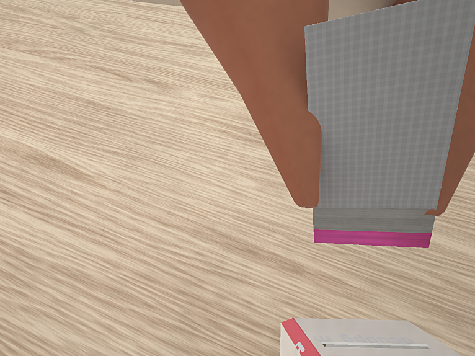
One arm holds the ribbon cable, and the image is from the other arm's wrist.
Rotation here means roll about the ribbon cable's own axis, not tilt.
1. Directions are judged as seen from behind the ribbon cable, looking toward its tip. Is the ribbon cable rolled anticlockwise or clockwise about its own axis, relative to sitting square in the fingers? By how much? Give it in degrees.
clockwise, 19°
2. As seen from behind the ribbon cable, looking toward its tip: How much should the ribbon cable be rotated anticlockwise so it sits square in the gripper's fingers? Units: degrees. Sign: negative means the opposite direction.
19
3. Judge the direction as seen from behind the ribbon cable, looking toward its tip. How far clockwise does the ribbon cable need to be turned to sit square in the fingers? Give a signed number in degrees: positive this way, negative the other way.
-19
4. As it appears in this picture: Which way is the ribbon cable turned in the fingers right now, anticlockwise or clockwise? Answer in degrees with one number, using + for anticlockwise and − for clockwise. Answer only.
-19
